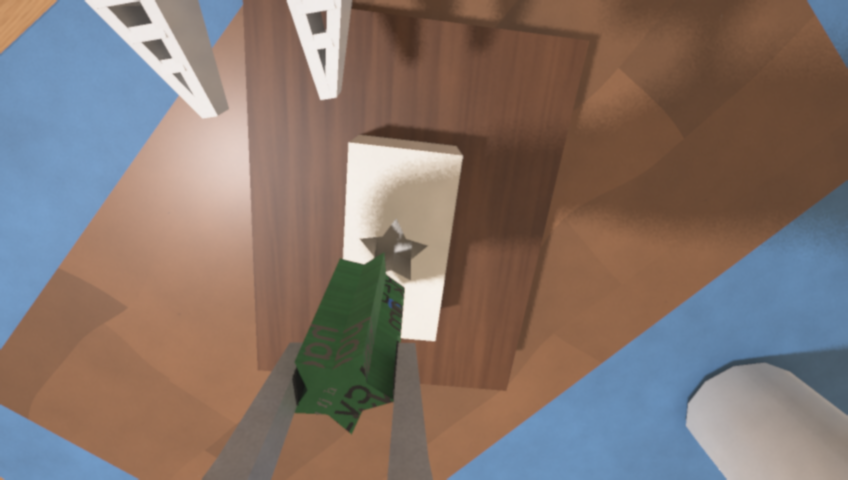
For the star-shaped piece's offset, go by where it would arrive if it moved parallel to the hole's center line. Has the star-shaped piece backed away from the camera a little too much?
Yes
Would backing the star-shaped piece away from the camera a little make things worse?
Yes
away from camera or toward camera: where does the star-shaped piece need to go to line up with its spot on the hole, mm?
toward camera, 5.3 mm
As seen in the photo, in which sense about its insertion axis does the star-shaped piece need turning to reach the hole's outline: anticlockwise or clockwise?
anticlockwise
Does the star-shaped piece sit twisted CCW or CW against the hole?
It sits twisted 21° CW.
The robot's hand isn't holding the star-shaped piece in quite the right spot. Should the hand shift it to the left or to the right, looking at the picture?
It should shift it to the right.
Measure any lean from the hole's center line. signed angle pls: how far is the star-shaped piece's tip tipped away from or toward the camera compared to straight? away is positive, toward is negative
-3°
